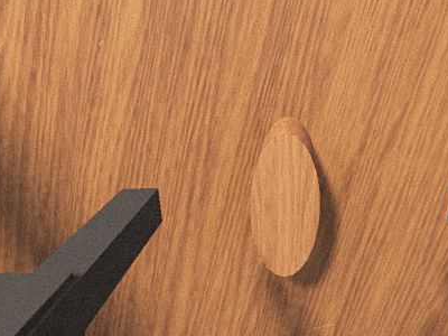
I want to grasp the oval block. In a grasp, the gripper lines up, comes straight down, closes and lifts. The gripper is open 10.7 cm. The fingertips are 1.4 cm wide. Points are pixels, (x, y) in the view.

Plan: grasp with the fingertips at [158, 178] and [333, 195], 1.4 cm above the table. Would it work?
Yes.
